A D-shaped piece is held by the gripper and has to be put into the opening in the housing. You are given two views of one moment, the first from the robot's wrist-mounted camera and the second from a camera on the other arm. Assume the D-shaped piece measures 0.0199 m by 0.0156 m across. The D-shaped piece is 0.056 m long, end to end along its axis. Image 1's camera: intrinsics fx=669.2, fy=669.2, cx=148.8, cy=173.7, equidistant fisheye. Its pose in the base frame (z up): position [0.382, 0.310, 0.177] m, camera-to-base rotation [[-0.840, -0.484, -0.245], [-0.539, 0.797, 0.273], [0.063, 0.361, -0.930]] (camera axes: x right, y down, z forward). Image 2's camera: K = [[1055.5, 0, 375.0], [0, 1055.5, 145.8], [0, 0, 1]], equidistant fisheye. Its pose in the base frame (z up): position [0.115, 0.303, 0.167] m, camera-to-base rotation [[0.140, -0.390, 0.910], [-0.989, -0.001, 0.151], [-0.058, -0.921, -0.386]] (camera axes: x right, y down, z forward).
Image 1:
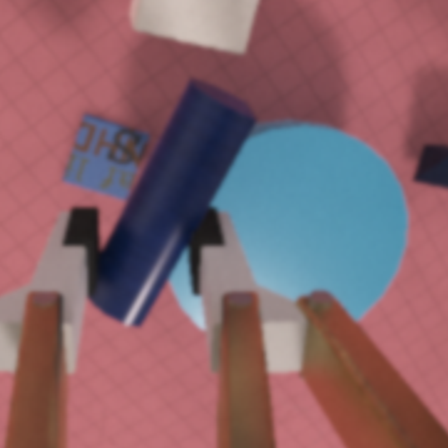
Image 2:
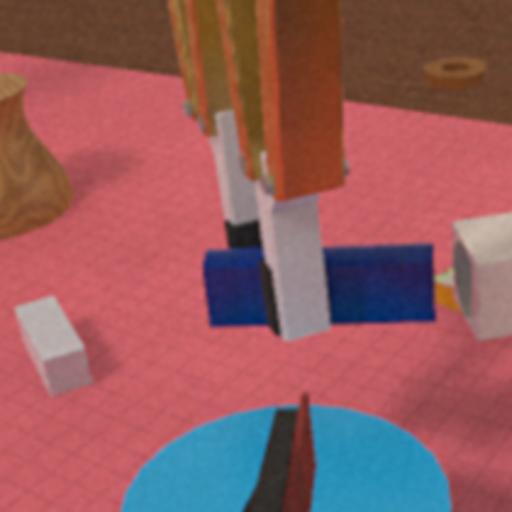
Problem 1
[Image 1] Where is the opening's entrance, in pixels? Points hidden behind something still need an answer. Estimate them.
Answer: (183, 33)

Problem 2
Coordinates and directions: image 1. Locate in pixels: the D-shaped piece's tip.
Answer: (229, 99)

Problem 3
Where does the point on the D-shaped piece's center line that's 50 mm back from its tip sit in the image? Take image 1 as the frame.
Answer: (131, 281)

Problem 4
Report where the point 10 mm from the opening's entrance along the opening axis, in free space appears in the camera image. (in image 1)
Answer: (173, 75)

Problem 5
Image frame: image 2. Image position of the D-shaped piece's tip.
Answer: (434, 282)

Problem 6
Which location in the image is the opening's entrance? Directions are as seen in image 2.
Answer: (464, 280)

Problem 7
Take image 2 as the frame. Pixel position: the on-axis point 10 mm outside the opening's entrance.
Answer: (427, 286)

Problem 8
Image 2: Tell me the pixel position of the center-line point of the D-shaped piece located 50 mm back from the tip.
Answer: (234, 287)

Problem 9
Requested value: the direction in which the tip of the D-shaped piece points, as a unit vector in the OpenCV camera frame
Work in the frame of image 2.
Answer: [1.00, -0.04, -0.04]

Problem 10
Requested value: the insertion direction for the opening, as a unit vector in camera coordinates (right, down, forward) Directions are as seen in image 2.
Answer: [0.98, -0.13, 0.17]

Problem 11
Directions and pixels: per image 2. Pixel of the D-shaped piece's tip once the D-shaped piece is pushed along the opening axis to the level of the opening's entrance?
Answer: (477, 275)

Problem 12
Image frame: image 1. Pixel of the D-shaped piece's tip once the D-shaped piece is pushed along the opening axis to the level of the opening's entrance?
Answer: (241, 52)

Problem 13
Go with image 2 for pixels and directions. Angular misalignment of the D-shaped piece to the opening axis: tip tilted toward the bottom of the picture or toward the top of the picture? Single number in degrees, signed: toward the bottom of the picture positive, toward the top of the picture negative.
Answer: +7

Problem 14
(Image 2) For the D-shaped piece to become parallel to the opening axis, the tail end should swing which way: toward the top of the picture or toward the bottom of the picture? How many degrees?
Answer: Down, 7 deg

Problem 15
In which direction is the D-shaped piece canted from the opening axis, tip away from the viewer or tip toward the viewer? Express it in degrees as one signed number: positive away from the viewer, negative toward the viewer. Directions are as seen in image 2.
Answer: -11

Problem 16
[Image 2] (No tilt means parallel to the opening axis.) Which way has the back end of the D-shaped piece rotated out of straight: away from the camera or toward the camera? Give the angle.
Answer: Away from the camera, 11°

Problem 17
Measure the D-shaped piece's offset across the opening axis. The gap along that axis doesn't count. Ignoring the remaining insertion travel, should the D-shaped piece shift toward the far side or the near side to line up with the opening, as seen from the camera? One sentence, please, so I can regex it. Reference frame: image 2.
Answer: It should shift toward the far side.

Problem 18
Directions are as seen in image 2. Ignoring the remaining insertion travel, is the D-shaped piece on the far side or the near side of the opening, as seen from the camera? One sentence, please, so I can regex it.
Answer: It is on the near side.

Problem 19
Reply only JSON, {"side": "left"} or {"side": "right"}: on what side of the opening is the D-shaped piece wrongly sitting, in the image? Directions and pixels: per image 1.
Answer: {"side": "right"}
